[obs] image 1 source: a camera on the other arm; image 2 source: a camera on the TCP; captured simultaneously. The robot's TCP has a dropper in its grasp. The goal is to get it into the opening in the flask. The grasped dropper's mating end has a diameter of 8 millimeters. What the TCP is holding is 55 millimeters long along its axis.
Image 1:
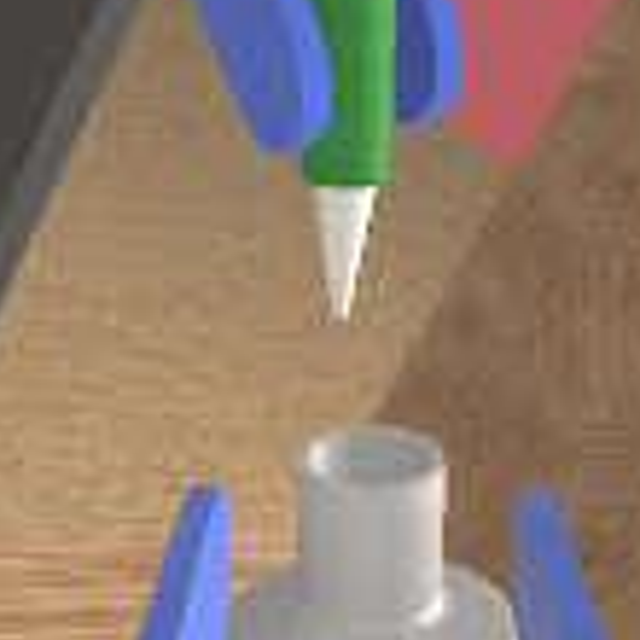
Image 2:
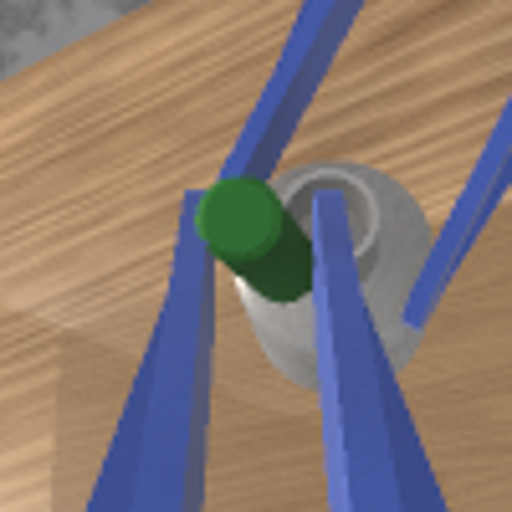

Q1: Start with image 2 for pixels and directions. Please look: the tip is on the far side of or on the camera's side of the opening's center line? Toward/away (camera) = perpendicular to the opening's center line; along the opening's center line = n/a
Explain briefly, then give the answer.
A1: Image 2: tip at (301, 286), opening at (328, 217)
Image 1: tip at (340, 318), opening at (370, 457)
Let g be the gap along the axis, d the offset away from image 2's camera, and s the offset to the right in image 2
s ≈ -6.5 mm
In image 2 it looks -10.6 mm out along the axis: 0.3 g + 0.95 d + 0.04 s = -10.6
In image 1 it looks 17.5 mm out along the axis: 0.9 g - 0.34 d - 0.27 s = 17.5
Solving: g = 12.0 mm, d = -14.7 mm
Answer: camera's side
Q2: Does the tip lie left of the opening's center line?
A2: yes
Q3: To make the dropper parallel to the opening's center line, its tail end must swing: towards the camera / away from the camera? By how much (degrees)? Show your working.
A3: Tip at (301, 286)
50 mm back along its center line: (245, 225)
If it were straight, that would be at (279, 188)
The difference has a component of 29.0 px towards the camera
At about 7.33 px/mm, that's 29.0 / 7.33 = 4.0 mm
Its tail end leans asin(4.0 / 50) = 5° that way, so its tip points away from the camera
Answer: away, 5°
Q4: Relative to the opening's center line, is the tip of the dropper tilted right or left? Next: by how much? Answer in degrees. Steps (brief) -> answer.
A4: Tip at (301, 286)
50 mm back along its center line: (245, 225)
If it were straight, that would be at (279, 188)
The difference has a component of 39.6 px left
At about 7.72 px/mm, that's 39.6 / 7.72 = 5.1 mm
Its tail end leans asin(5.1 / 50) = 6° that way, so its tip points right
Answer: right, 6°
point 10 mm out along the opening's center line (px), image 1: (370, 381)
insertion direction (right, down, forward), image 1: [0.00, 0.90, 0.44]
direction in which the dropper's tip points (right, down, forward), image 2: [0.18, 0.21, 0.96]
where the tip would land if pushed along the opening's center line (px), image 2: (305, 303)
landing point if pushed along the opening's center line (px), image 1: (340, 404)
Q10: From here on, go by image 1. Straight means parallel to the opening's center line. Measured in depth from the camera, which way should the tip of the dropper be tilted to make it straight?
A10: Away from the camera
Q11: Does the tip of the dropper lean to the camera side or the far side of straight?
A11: It leans to the camera side, by 7°.
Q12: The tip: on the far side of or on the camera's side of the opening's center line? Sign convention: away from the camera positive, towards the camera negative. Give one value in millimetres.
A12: 15.6
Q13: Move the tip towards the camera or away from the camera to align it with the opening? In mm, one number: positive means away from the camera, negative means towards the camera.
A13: -15.6
